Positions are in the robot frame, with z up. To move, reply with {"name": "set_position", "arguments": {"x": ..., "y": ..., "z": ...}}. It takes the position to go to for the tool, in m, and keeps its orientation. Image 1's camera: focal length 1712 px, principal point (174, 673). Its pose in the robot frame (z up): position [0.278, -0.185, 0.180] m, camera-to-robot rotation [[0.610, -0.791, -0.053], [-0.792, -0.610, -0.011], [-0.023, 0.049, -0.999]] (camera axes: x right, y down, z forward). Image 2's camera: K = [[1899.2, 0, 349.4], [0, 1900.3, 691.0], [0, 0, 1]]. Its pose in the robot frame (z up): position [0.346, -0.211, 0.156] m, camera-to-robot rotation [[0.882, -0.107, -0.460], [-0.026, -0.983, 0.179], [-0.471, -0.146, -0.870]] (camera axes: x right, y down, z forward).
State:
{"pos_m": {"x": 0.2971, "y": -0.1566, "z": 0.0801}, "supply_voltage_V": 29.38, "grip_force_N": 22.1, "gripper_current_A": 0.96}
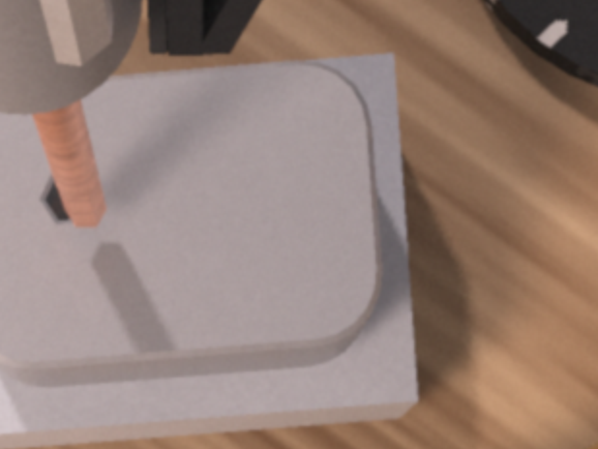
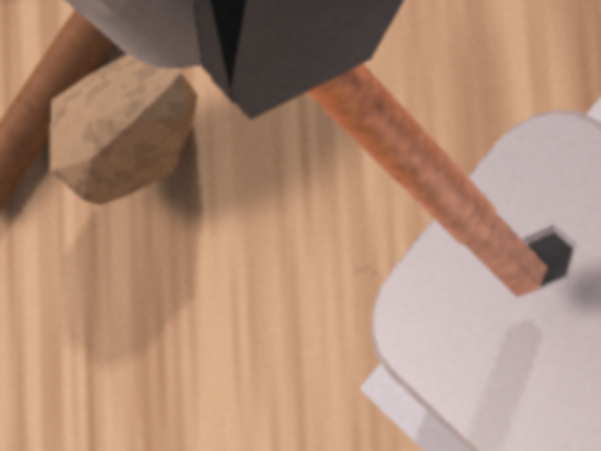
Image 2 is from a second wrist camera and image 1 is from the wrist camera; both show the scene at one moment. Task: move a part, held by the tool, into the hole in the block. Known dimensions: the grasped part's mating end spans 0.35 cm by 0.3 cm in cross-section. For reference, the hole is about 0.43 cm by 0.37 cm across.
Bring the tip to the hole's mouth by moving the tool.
{"name": "set_position", "arguments": {"x": 0.2975, "y": -0.1541, "z": 0.0770}}
